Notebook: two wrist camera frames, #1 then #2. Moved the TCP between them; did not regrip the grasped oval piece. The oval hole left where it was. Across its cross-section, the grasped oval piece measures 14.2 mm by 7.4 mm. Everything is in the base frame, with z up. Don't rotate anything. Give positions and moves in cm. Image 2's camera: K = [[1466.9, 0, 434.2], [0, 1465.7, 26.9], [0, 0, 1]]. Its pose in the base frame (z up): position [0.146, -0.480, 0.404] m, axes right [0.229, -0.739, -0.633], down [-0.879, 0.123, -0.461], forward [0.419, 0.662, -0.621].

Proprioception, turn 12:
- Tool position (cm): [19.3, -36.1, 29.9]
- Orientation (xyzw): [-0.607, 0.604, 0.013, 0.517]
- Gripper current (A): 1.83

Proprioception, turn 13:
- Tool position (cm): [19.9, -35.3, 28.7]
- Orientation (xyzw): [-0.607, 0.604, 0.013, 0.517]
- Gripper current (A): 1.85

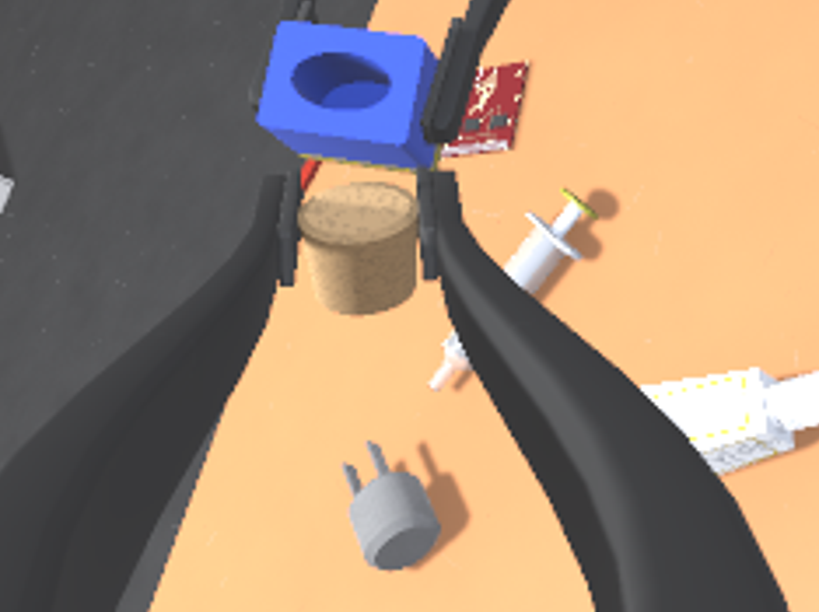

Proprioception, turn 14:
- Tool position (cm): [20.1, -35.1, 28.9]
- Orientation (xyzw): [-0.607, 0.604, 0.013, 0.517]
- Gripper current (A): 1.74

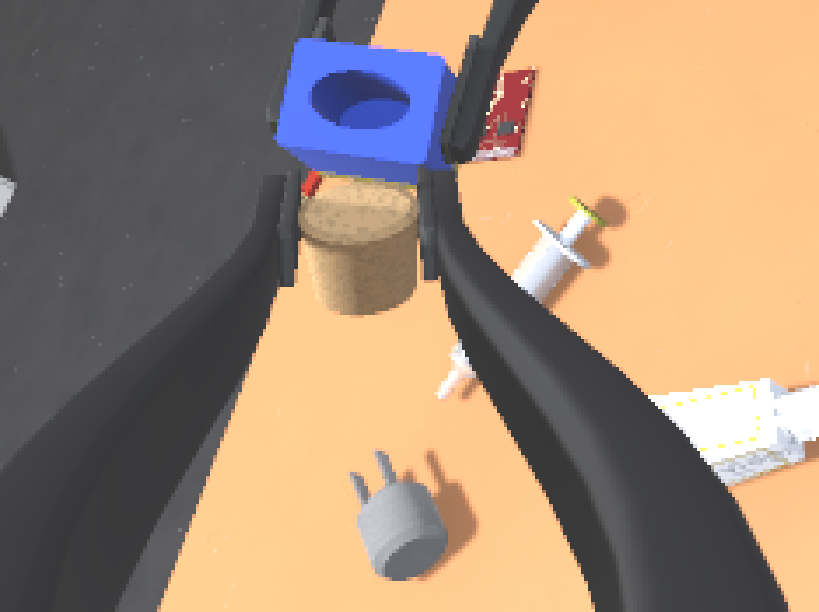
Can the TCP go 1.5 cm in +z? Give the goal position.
[20.1, -35.1, 30.4]

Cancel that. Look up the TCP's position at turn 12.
[19.3, -36.1, 29.9]
